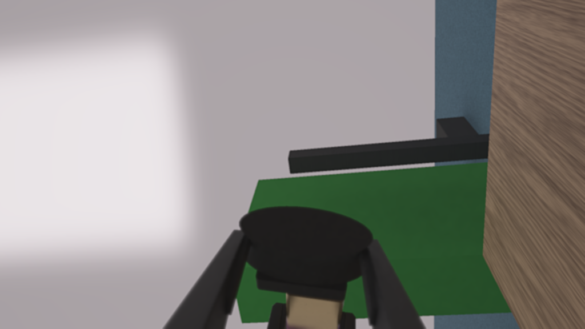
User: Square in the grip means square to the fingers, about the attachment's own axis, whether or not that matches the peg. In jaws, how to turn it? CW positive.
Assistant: -4°

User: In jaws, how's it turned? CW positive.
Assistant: +4°

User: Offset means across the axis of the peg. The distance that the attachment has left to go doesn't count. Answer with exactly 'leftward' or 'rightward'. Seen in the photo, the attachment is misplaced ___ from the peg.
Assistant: leftward
